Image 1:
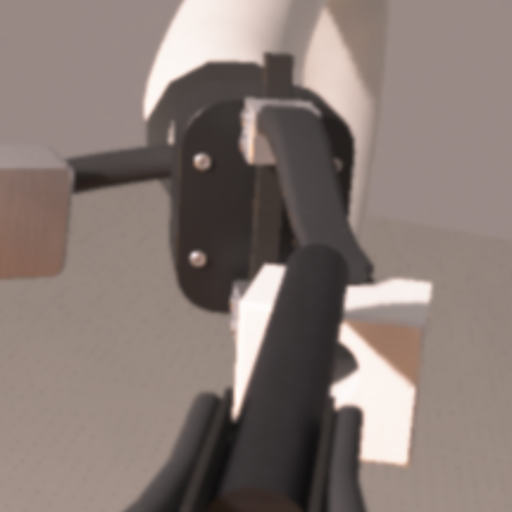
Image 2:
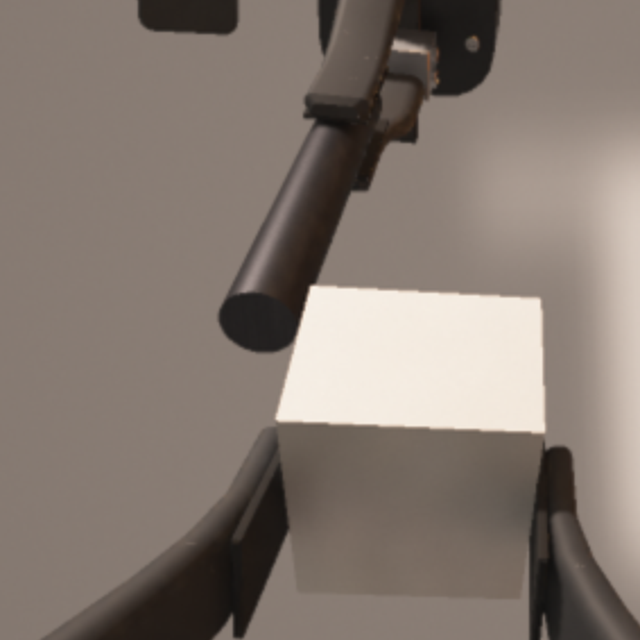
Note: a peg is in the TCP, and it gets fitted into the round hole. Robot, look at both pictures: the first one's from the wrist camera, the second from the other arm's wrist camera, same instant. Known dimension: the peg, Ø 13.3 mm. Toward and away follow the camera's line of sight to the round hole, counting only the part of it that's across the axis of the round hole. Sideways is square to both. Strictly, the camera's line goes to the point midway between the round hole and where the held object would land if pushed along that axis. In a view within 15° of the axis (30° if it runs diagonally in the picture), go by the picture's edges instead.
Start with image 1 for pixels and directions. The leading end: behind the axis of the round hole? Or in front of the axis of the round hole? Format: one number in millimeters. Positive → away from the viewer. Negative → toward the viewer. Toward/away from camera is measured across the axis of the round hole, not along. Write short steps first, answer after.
Image 1: leading end at [317, 274], round hole at [322, 371]
Image 2: leading end at [257, 323], round hole at [402, 373]
Let g be the gap along the axis, d the offset away from image 1's camera, and s the offset to the right in image 1
s ≈ -8.8 mm
In image 1 it looks -18.1 mm out along the axis: 0.43 g + 0.9 d + 0.04 s = -18.1
In image 2 it looks 5.6 mm out along the axis: 0.73 g + 0.25 d - 0.64 s = 5.6
Solving: g = 8.0 mm, d = -23.6 mm
Final answer: -23.6
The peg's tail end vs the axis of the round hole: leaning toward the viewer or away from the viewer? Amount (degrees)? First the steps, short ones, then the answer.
Leading end at [317, 274]
50 mm back along its center line: [288, 394]
If it were straight, that would be at [268, 375]
The difference has a component of 10.1 px away from the viewer
At about 5.83 px/mm, that's 10.1 / 5.83 = 1.7 mm
Its tail end leans asin(1.7 / 50) = 2° that way, so its leading end points toward the viewer
Final answer: Away, 2°
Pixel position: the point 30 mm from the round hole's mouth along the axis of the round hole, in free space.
[299, 436]
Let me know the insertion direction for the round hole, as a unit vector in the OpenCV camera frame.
[0.05, -0.27, 0.96]
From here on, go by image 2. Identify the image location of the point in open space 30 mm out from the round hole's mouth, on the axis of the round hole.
[417, 258]
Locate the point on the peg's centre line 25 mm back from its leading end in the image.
[294, 240]
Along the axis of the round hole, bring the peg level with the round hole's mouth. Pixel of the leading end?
[246, 357]
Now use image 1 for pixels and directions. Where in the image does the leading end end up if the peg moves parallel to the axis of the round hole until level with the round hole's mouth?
[322, 262]
